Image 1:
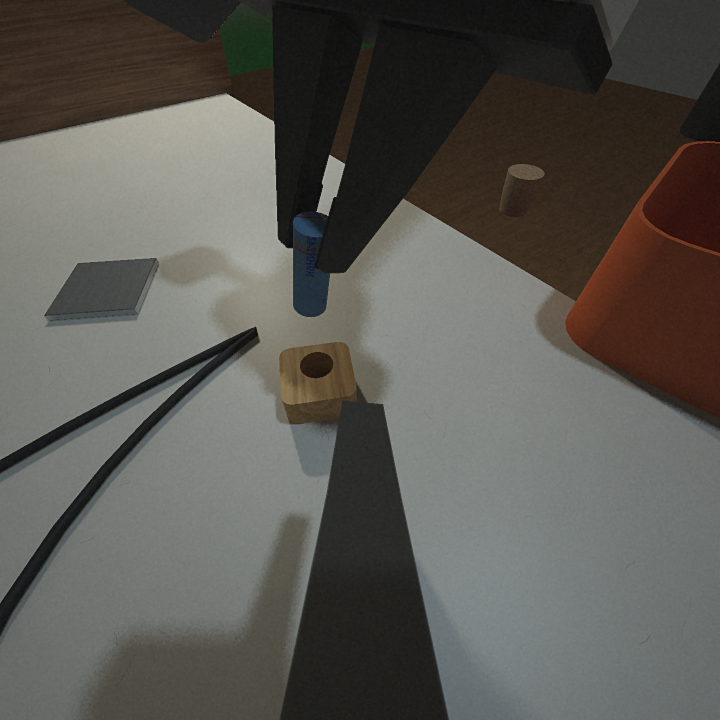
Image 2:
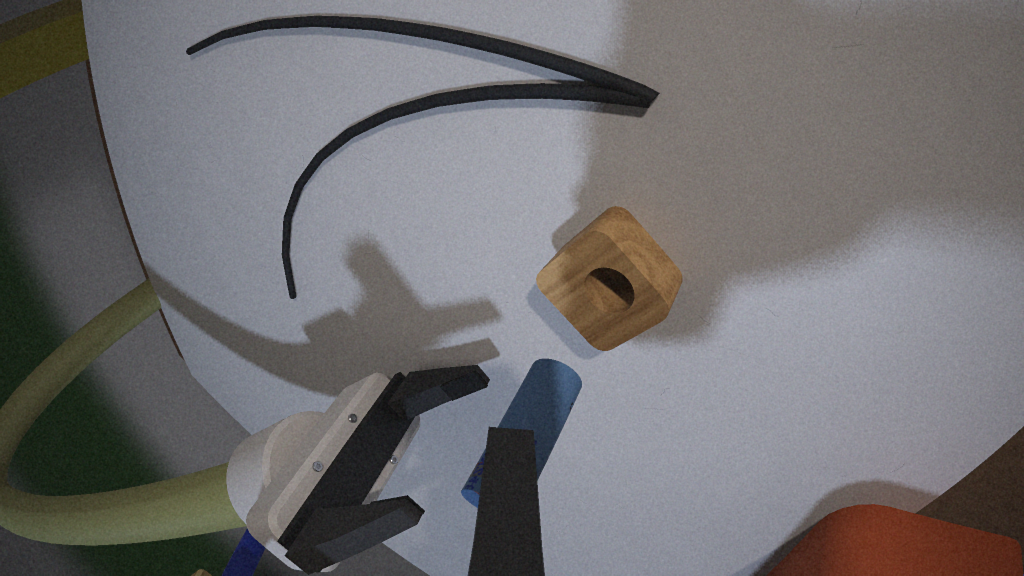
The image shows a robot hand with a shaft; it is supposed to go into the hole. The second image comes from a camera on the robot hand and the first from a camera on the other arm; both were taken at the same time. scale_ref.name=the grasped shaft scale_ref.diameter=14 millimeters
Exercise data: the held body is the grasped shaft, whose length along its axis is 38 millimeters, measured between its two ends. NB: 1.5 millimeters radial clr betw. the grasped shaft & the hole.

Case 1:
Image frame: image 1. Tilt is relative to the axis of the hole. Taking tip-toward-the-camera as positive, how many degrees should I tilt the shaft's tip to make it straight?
5 degrees
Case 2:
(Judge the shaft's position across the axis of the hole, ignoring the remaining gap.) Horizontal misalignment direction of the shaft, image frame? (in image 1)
right
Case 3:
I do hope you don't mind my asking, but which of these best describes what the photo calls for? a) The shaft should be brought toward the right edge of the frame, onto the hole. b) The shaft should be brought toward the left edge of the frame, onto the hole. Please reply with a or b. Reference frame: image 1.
b
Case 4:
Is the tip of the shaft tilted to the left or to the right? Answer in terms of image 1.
The tip is tilted to the left.
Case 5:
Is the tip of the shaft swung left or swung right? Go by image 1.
It's swung left.
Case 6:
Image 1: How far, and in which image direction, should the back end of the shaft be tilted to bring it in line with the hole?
8° to the left
